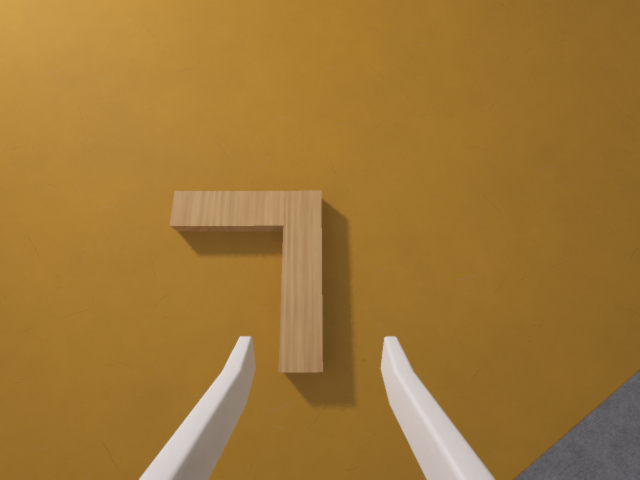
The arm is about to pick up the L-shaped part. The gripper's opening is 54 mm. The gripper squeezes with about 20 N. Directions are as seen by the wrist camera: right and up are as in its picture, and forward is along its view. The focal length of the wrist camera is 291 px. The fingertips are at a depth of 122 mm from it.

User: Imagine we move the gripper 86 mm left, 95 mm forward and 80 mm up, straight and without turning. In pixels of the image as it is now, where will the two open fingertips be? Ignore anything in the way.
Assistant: (168, 196) and (240, 196)

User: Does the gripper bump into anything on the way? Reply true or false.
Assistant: true

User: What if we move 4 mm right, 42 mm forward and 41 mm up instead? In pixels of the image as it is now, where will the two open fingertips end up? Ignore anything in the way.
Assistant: (277, 251) and (372, 252)

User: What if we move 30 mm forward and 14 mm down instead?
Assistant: (267, 357) and (369, 357)

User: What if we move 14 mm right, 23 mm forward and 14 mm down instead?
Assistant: (292, 363) and (400, 363)

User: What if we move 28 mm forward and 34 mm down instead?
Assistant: (266, 397) and (370, 397)
